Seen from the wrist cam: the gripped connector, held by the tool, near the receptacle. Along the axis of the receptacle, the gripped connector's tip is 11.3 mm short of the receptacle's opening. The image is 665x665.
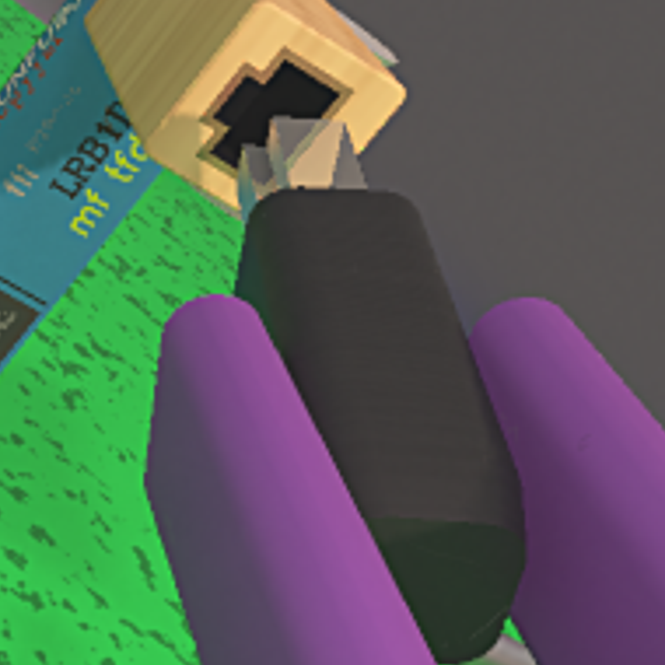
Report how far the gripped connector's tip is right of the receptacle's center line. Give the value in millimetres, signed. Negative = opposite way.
-1
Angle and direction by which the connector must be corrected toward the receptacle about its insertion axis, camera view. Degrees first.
31° clockwise
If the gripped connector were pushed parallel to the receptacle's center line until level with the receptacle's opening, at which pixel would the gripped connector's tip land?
(267, 122)
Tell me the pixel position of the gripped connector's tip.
(297, 169)
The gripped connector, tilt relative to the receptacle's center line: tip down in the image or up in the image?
Up
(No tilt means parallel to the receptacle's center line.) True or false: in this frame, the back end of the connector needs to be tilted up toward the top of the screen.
True
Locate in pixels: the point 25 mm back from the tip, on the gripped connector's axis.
(343, 331)
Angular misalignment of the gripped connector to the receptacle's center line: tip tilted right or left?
Right
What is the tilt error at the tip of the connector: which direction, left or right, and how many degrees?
Right, 6°
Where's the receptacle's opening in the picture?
(274, 123)
